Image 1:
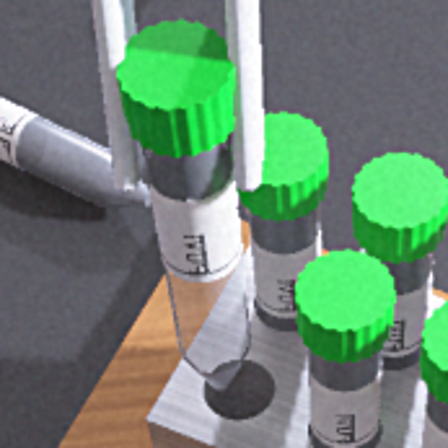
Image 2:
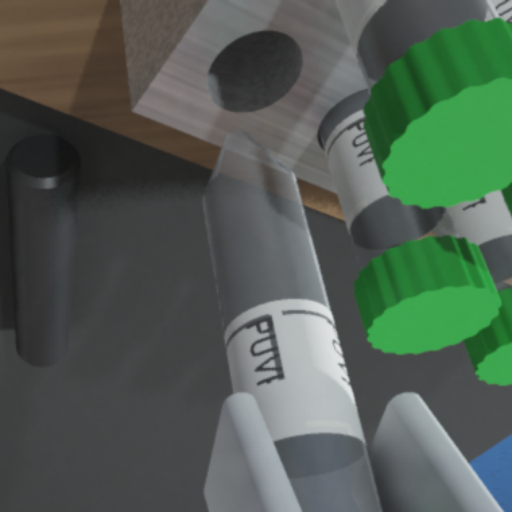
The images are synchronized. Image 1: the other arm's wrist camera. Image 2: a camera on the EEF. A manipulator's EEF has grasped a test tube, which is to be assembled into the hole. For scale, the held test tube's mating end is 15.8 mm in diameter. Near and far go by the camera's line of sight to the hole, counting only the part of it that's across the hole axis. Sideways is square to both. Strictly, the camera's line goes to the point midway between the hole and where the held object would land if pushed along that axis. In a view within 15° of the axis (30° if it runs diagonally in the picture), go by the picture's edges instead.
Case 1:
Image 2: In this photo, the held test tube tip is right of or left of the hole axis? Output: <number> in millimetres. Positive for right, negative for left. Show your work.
Tip at [236, 138], hole at [253, 73]
Gap along the axis ≈ 10.6 mm
Pushed straight in, it lands at [228, 100]
Its miss has a component of 30.7 px left
Scale that way ≈ 5.75 px/mm
Offset = 30.7 / 5.75 = 5.3 mm
Final answer: -5.3

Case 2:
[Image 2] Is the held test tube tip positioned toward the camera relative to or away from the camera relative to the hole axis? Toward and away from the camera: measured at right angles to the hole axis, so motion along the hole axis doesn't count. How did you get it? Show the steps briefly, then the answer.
Image 2: tip at [236, 138], hole at [253, 73]
Image 1: tip at [220, 382], hole at [239, 389]
Let g be the gap along the axis, d the offset away from image 2's camera, and s the offset to the right in image 2
s ≈ -5.3 mm
In image 2 it looks 9.5 mm out along the axis: 0.63 g + 0.77 d + 0.02 s = 9.5
In image 1 it looks 2.0 mm out along the axis: 0.59 g - 0.77 d + 0.24 s = 2.0
Solving: g = 10.6 mm, d = 3.8 mm
Final answer: away
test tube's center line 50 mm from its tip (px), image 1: [197, 222]
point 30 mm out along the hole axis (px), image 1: [228, 304]
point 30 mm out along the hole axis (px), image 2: [283, 192]
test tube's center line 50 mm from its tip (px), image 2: [286, 371]
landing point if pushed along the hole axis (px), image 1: [224, 410]

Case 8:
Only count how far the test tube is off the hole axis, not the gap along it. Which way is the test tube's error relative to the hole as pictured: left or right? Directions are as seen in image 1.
Left

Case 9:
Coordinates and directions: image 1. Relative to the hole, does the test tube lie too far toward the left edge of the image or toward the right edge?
It lies too far toward the left edge.
